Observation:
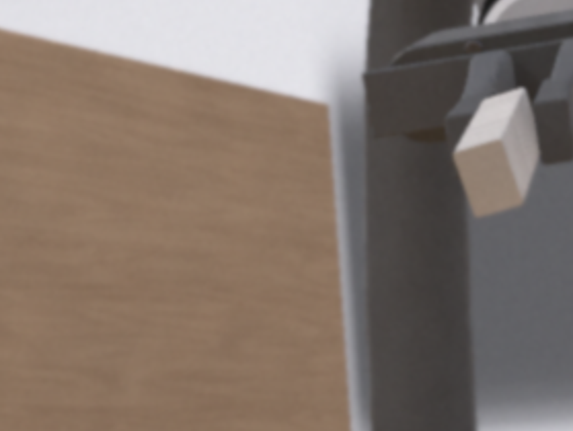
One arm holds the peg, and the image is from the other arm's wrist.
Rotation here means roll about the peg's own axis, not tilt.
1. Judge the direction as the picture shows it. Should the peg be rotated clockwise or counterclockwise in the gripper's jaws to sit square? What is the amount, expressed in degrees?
Clockwise, 9 deg
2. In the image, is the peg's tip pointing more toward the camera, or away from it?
Toward
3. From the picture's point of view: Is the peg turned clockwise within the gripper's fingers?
No
